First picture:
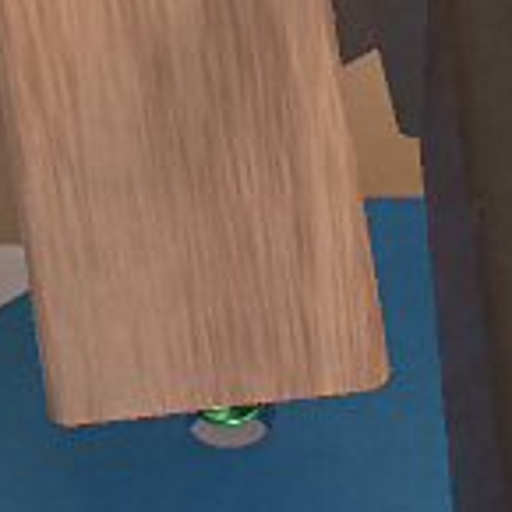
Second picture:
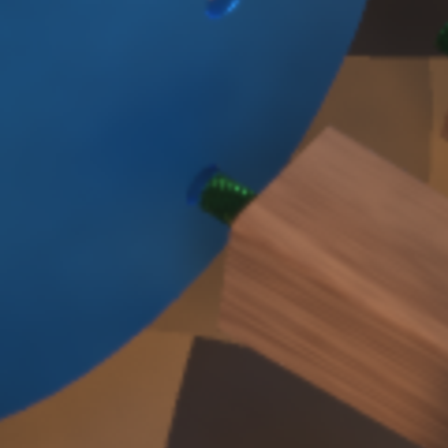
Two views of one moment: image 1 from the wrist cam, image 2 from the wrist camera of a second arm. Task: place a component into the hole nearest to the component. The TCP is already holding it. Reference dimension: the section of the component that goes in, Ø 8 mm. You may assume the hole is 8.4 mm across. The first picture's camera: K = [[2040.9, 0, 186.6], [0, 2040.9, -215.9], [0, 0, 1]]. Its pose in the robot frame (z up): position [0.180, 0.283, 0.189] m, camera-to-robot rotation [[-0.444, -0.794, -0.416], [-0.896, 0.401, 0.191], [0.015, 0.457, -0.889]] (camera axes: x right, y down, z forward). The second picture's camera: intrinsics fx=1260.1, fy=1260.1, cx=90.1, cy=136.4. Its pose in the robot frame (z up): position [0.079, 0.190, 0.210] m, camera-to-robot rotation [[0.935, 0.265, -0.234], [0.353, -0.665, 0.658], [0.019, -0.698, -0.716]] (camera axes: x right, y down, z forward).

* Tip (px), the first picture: (228, 398)
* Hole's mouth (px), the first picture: (229, 412)
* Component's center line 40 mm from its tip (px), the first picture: (176, 59)
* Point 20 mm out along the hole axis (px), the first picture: (230, 250)
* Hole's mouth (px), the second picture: (202, 184)
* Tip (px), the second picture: (210, 190)
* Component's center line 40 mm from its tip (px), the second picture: (406, 307)
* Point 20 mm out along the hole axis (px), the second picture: (287, 248)
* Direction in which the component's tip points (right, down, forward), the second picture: [-0.77, -0.46, 0.44]
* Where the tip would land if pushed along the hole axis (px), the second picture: (203, 185)
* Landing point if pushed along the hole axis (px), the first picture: (228, 412)

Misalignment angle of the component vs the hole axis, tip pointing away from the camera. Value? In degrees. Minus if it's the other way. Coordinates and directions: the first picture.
1

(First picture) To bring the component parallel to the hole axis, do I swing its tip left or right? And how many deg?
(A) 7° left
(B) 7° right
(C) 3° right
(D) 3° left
A

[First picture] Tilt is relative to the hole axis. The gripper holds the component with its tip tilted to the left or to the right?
The tip is tilted to the right.

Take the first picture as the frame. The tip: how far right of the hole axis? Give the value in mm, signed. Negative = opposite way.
0.0

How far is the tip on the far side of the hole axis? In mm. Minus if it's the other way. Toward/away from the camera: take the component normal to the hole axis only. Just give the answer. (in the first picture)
0.0

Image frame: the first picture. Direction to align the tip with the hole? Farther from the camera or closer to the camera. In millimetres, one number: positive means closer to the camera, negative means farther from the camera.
0.0
